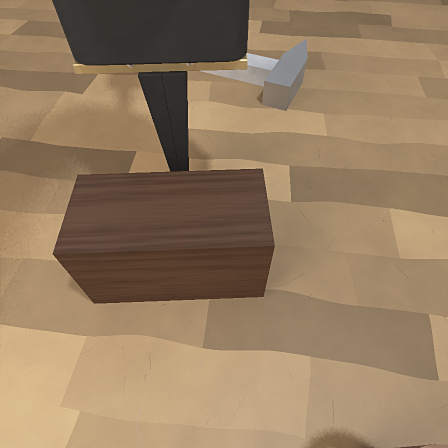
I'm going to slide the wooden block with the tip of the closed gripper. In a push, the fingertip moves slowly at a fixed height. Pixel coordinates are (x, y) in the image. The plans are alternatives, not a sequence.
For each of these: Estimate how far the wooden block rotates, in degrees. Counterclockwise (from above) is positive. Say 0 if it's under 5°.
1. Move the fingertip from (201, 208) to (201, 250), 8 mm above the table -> -14
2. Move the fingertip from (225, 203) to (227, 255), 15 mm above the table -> -30
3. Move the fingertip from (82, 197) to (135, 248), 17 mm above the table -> 27
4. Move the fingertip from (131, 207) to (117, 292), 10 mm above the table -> 45
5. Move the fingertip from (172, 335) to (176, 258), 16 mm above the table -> 0
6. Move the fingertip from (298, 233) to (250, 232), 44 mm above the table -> 0
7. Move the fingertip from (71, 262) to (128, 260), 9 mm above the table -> 0
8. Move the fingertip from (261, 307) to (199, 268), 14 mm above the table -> 14
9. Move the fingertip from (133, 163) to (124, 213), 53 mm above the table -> 19
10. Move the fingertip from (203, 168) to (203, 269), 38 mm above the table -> -43
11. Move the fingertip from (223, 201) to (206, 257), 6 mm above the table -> -21
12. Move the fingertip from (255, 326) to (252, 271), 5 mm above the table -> 19
